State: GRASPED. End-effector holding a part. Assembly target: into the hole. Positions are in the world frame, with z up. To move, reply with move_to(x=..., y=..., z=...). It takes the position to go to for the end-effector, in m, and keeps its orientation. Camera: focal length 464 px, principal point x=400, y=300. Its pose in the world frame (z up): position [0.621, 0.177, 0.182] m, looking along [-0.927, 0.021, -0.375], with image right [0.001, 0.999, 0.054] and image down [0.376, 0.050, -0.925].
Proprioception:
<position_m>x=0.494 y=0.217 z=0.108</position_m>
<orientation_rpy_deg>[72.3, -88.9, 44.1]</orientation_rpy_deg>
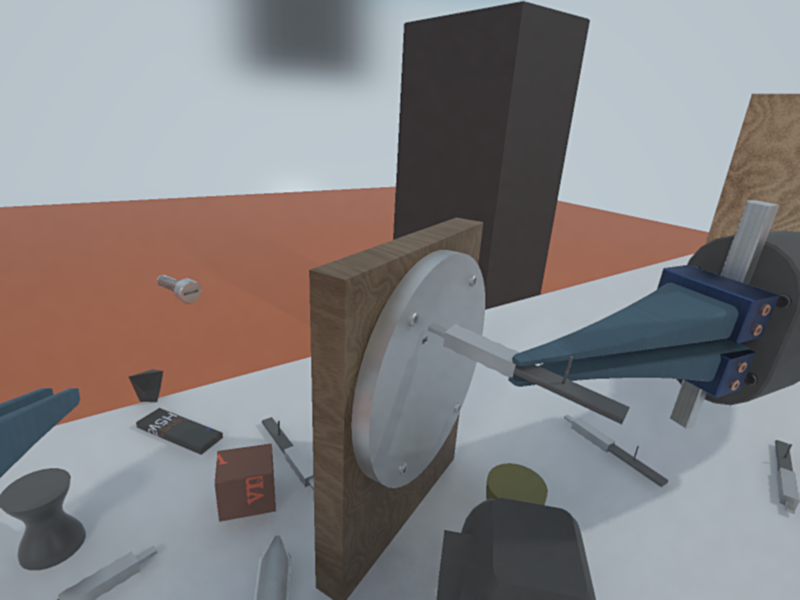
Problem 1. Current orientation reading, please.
[72.3, -88.9, 44.1]
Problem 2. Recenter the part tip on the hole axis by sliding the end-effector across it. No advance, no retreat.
move_to(x=0.493, y=0.217, z=0.101)
